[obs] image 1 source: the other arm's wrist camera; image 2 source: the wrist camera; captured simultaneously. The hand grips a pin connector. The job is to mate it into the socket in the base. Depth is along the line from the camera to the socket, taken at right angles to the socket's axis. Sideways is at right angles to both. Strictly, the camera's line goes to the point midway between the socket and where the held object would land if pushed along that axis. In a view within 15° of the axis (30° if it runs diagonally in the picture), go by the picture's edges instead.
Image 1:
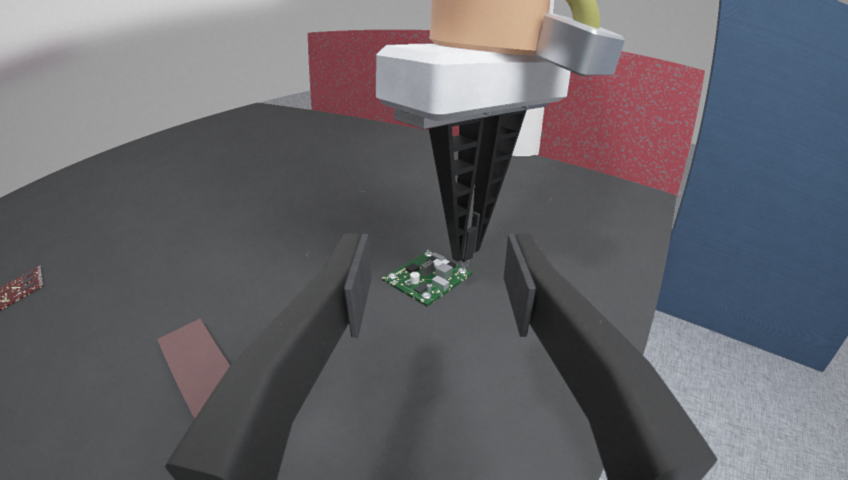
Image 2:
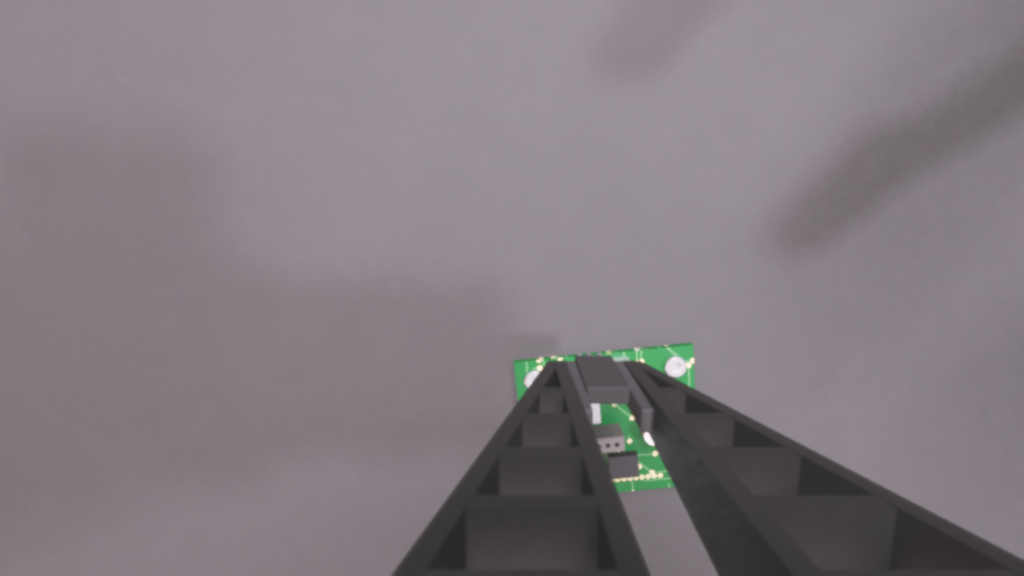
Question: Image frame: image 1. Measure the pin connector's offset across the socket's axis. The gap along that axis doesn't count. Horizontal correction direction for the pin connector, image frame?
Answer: left
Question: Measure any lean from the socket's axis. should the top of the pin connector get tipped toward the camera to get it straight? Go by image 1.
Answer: no
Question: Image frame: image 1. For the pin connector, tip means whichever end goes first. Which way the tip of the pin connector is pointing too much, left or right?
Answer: It points too much to the left.
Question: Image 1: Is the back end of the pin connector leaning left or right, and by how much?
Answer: Right, 3°
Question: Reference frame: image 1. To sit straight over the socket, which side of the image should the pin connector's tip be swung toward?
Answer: Right
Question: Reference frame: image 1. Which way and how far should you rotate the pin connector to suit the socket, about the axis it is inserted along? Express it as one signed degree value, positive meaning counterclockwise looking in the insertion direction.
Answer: +6°
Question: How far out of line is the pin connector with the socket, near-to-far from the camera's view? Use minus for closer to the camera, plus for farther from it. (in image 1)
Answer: -15 mm
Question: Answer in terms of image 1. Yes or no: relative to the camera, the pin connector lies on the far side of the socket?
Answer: No
